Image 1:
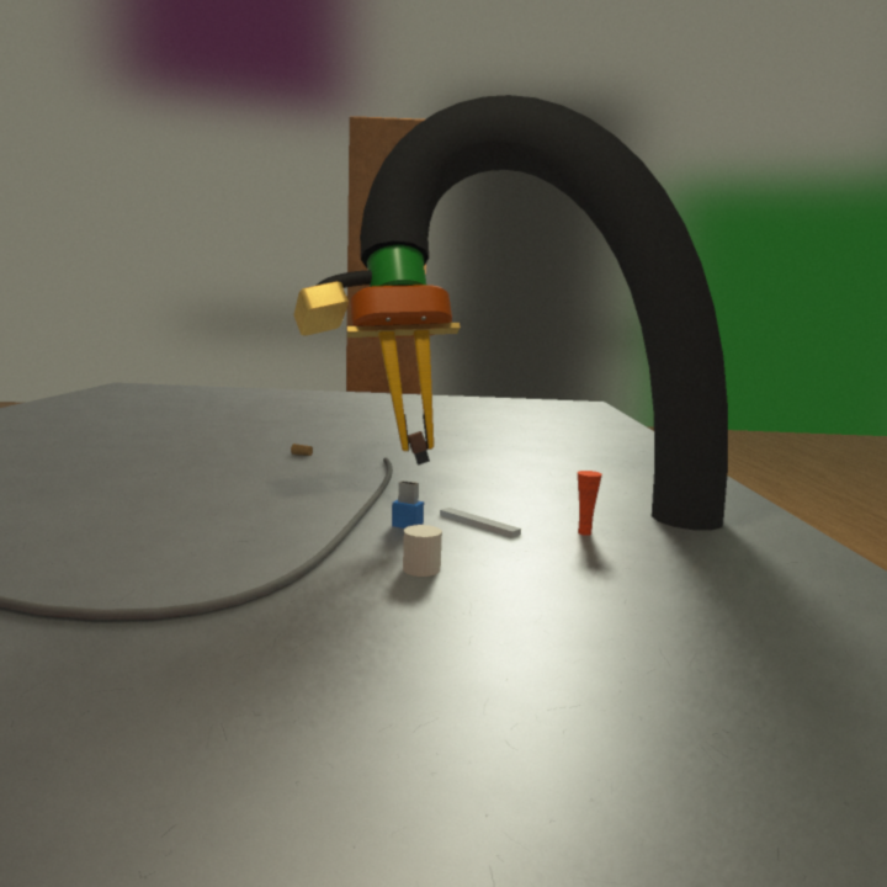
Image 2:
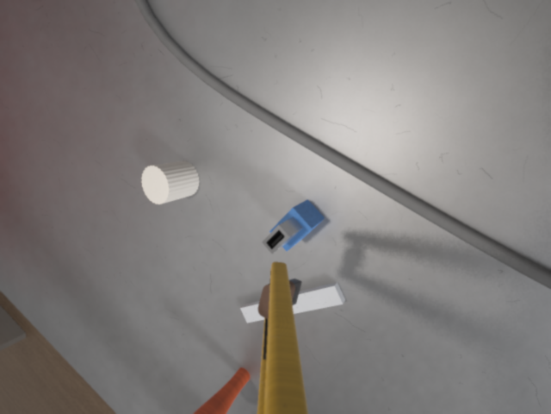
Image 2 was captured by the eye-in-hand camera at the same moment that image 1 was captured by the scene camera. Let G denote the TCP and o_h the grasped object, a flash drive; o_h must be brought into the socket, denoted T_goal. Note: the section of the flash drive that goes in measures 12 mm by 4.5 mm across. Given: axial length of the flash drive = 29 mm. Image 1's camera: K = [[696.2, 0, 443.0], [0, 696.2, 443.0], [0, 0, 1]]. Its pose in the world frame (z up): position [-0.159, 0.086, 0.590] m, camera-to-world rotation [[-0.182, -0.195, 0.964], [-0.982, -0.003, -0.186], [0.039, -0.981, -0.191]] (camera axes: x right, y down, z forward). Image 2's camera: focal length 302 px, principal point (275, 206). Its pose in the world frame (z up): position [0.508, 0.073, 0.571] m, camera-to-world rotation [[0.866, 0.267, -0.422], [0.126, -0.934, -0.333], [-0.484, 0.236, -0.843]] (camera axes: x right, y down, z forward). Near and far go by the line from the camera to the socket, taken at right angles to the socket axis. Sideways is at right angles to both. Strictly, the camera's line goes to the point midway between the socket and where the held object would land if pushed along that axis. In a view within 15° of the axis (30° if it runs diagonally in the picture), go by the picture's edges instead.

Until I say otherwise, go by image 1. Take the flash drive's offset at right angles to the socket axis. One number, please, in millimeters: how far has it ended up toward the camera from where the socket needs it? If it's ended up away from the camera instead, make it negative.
-23.8 mm
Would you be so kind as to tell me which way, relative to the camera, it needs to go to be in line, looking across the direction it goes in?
Toward the camera
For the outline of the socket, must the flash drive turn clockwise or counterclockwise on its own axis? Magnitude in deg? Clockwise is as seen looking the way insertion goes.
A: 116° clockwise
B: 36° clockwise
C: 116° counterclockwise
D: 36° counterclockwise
B
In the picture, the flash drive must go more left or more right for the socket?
More left
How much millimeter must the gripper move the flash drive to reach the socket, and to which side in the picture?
12.9 mm to the left
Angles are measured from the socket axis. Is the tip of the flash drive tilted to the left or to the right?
The tip is tilted to the right.
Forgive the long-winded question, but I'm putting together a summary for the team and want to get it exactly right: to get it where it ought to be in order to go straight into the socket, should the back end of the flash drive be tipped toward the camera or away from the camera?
Away
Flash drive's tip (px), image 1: (423, 462)
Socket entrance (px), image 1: (408, 482)
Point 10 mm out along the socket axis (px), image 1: (409, 472)
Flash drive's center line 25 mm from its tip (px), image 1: (415, 438)
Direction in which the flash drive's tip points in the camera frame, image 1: [0.27, 0.92, 0.28]
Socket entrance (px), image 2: (275, 239)
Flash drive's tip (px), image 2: (295, 291)
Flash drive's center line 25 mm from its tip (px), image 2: (272, 300)
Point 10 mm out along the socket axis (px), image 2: (266, 246)
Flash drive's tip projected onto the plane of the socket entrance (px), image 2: (305, 279)
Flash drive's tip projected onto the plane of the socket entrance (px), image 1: (423, 477)
